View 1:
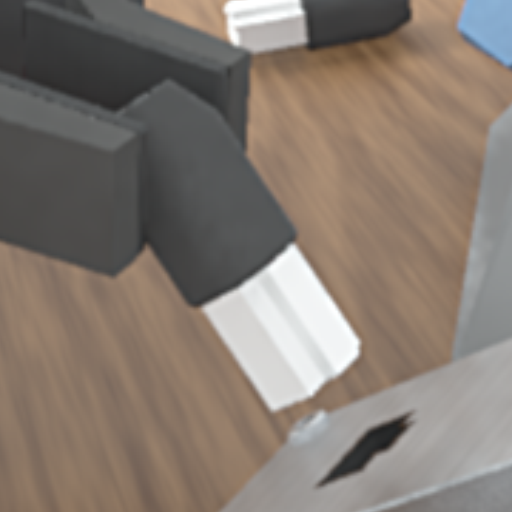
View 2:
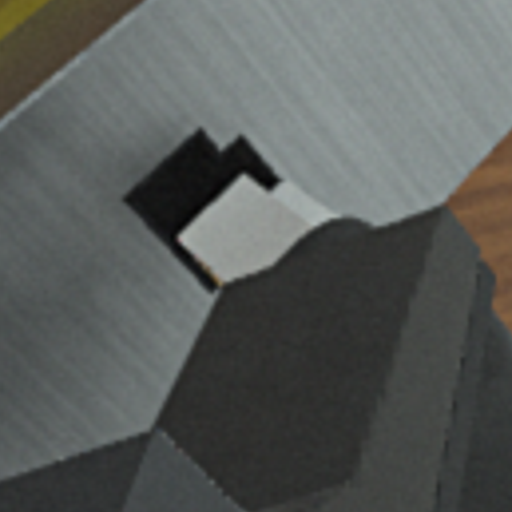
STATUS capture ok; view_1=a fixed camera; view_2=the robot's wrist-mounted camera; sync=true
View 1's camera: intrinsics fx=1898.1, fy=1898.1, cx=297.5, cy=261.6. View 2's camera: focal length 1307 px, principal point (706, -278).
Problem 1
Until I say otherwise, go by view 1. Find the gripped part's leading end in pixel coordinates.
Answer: (317, 378)

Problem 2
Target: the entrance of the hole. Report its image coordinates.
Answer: (365, 449)

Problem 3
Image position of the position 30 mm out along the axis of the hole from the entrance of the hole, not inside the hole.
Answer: (222, 238)

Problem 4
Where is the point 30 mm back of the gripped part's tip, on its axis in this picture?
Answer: (172, 164)

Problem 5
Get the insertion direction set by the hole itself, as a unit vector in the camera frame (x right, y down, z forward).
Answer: [0.55, 0.82, 0.14]

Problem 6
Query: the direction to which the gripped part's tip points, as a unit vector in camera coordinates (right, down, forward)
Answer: [0.55, 0.82, 0.14]

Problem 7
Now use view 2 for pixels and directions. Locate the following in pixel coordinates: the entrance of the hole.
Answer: (205, 211)

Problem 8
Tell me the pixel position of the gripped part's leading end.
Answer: (250, 249)

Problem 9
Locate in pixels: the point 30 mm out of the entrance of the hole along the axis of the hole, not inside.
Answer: (358, 342)

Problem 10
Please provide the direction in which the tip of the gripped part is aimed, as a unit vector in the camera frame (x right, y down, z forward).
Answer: [-0.66, -0.03, 0.75]

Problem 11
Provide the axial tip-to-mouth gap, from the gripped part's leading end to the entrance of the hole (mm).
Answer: 10.2 mm

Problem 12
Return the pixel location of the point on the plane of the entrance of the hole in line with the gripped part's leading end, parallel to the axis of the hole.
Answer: (205, 211)

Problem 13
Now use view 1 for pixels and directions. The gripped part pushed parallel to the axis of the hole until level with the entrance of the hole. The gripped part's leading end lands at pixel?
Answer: (365, 449)

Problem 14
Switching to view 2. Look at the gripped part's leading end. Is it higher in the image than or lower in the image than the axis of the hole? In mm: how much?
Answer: 0.0 mm
